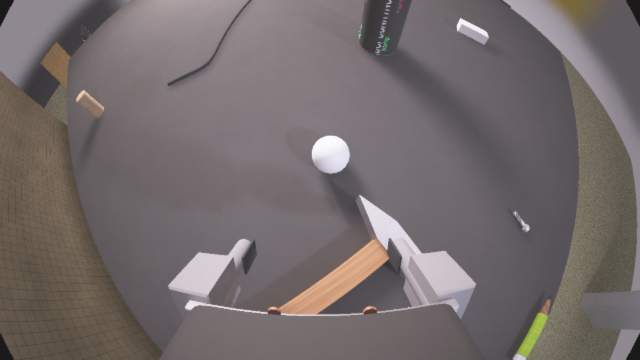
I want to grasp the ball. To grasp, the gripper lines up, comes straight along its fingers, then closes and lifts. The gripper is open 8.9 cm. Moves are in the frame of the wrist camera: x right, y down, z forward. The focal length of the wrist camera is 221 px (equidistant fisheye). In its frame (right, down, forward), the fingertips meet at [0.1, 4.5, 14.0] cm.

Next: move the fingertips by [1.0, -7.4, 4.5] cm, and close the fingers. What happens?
It's held firmly, and lifts cleanly.

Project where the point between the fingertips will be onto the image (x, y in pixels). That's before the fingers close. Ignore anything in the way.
[333, 144]

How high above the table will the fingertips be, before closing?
2.0 cm
